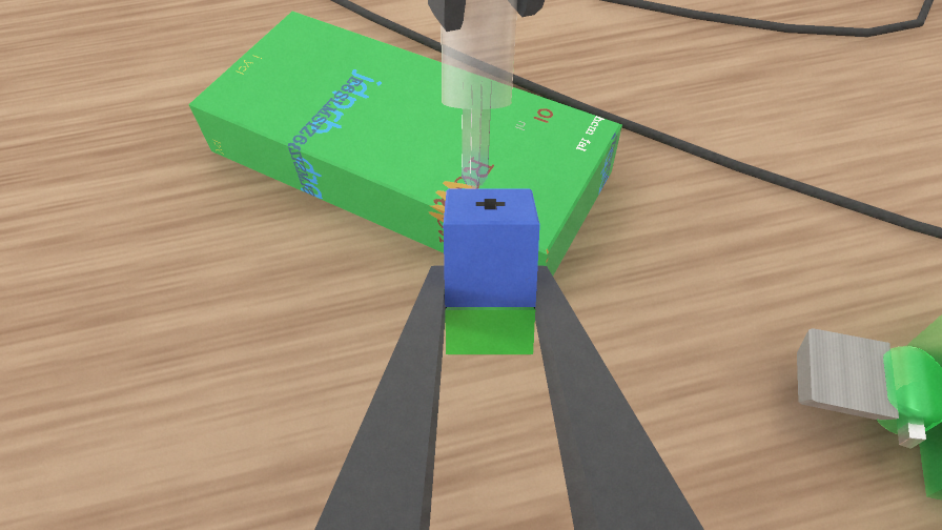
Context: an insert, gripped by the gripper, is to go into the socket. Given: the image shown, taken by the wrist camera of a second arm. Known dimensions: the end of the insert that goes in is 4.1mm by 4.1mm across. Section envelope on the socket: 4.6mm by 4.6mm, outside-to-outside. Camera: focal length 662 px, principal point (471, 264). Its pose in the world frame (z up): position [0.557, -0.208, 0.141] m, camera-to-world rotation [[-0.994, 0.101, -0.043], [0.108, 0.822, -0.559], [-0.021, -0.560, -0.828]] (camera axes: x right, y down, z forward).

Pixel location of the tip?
(474, 184)
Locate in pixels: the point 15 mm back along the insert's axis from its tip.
(476, 93)
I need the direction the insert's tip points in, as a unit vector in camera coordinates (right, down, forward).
[-0.02, 0.79, 0.61]
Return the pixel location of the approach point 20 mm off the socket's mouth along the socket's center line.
(492, 73)
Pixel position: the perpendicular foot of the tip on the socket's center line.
(490, 187)
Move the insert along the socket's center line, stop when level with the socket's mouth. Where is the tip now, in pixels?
(474, 199)
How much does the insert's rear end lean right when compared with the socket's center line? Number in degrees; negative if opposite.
1
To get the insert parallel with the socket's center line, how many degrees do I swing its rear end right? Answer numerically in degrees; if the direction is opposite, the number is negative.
-1
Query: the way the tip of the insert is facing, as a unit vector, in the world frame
[0.07, 0.31, -0.95]
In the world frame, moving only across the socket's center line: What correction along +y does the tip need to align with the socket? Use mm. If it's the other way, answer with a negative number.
1.8
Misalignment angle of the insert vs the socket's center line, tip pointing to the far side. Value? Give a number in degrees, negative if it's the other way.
10
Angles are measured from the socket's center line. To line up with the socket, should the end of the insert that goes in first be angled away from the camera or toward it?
toward
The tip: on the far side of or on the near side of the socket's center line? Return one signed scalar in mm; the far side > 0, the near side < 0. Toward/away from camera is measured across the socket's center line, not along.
1.7
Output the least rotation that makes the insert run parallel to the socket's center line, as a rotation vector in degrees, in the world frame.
[11, 0, 1]
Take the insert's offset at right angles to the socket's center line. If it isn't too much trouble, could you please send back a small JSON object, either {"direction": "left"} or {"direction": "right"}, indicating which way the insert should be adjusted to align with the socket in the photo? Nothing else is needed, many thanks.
{"direction": "right"}
